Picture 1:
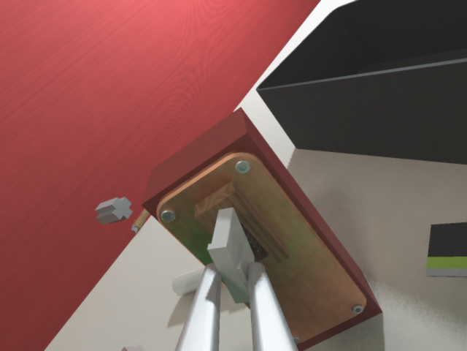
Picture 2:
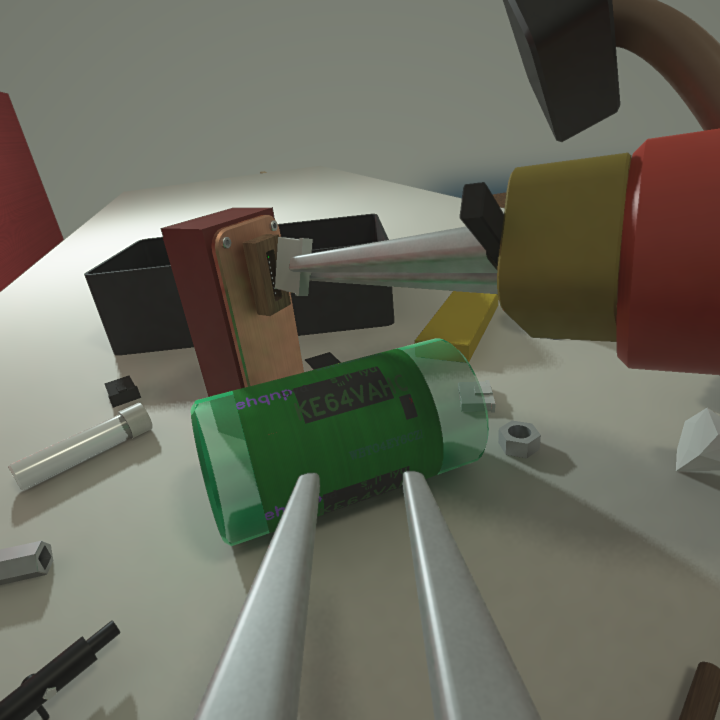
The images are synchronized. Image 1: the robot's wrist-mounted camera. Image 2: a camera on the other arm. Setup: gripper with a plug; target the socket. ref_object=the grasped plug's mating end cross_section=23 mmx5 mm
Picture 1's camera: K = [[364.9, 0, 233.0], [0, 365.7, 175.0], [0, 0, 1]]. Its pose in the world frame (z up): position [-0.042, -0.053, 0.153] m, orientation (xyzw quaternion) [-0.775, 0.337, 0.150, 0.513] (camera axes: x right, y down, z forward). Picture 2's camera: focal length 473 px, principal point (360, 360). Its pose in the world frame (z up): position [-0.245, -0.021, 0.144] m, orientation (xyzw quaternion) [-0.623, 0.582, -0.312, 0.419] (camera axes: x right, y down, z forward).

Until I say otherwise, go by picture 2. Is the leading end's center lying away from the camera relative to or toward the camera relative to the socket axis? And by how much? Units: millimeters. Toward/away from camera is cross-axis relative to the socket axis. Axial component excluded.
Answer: 1 mm toward
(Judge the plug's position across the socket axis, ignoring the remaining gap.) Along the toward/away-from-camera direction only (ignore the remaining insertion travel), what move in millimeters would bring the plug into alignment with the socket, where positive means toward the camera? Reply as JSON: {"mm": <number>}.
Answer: {"mm": -1}
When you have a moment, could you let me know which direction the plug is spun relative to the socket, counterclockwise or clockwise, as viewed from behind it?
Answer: Clockwise
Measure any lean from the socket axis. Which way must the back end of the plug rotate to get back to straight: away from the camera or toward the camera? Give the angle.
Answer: Away from the camera, 12°
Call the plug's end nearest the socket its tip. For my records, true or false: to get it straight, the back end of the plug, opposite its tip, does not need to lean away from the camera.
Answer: False
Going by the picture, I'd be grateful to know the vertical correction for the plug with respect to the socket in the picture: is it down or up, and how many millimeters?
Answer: Down, 6 mm
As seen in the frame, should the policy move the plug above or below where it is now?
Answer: Below
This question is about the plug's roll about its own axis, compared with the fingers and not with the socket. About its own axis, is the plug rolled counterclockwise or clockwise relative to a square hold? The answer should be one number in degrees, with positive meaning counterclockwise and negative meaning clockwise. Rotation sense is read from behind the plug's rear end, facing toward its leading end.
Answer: 18
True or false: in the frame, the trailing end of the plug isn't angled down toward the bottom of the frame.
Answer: False
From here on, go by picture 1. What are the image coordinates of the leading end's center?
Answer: (237, 234)
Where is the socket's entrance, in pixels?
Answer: (244, 238)
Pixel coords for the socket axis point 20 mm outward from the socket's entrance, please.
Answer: (250, 281)
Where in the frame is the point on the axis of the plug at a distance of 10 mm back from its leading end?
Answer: (233, 257)
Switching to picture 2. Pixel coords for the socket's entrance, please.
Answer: (274, 275)
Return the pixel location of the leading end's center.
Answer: (280, 263)
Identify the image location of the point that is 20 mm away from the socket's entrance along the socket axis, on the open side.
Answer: (309, 278)
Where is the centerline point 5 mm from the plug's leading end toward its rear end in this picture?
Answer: (287, 264)
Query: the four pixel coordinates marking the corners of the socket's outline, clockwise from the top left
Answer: (265, 252), (273, 248), (282, 297), (275, 301)
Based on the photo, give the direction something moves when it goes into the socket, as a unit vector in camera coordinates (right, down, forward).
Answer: [-0.86, -0.15, 0.48]
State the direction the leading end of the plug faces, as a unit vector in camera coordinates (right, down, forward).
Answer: [-0.74, -0.24, 0.63]
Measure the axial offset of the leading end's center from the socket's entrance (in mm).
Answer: 4
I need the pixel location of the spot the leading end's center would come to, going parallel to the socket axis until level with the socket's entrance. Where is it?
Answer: (273, 262)
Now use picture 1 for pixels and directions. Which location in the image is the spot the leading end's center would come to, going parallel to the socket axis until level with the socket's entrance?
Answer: (236, 226)
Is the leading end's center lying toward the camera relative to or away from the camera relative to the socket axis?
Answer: Toward
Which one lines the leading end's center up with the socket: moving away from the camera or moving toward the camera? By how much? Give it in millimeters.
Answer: 6 mm away
